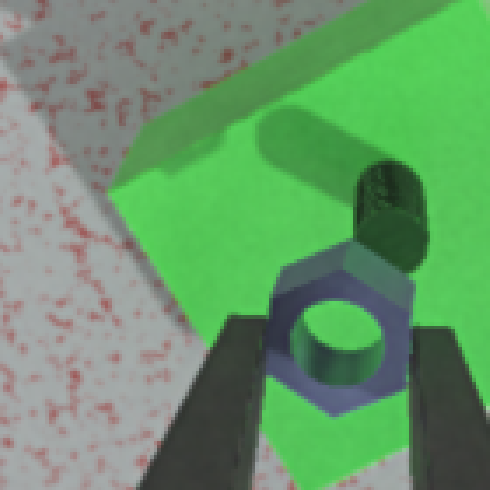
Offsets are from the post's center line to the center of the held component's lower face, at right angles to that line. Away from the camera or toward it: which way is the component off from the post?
away
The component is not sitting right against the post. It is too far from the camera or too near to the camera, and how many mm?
Too far from the camera, by 2.0 mm.
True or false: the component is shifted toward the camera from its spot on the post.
False
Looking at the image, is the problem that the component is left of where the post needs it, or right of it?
It's left of it.
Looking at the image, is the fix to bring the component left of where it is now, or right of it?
The fix is to bring it right.
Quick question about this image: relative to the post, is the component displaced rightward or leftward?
It's displaced leftward.
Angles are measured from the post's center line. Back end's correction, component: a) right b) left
a
